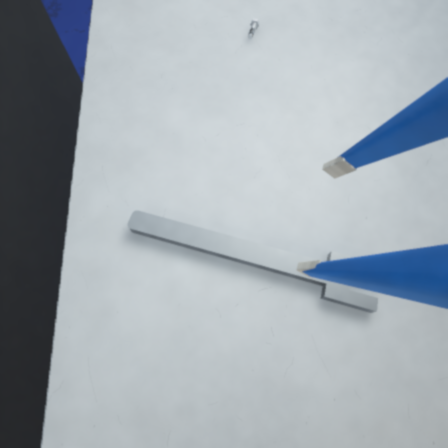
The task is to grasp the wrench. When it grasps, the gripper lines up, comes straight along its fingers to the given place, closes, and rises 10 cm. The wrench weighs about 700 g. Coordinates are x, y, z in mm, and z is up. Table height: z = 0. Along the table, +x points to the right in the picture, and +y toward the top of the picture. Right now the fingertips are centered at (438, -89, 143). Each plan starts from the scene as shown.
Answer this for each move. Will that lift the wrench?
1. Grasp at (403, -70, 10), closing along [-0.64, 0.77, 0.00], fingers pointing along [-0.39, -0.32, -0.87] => No.
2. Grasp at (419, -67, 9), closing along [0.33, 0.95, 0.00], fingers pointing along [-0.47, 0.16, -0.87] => Yes.
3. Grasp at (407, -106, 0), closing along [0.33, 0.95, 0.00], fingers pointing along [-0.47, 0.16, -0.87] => No.
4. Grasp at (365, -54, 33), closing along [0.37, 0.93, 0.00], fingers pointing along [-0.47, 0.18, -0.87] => No.
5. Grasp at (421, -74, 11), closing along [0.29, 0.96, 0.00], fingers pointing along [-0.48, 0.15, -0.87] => Yes.
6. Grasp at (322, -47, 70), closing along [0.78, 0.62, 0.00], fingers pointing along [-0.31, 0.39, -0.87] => No.
